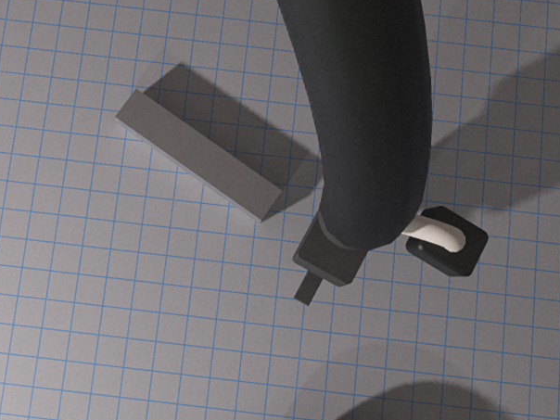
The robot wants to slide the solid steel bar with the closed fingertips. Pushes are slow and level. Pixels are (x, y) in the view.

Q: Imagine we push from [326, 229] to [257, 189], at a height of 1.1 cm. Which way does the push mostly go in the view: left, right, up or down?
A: left

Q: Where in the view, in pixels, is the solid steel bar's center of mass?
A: [198, 156]

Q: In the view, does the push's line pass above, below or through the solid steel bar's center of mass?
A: Through it

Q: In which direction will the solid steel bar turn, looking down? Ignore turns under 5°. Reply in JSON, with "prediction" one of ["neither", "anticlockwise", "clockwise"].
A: {"prediction": "neither"}
